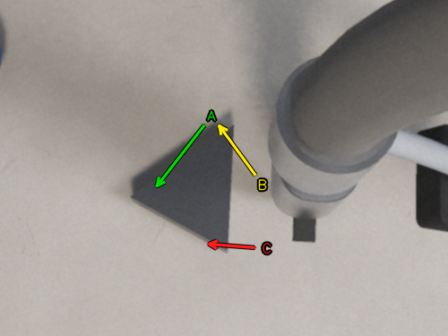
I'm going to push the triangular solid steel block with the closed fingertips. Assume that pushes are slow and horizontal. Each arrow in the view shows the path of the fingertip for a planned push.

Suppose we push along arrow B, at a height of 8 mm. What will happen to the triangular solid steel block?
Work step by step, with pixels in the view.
The push goes from (255, 174) to (219, 126).
In the view, it goes mostly up.
The center of mass is at (197, 192).
The push's line passes right of the center of mass.
Pushing up, right of the center of mass, turns it counterclockwise.
Answer: It slides, and turns counterclockwise by about 15° (seen from above).
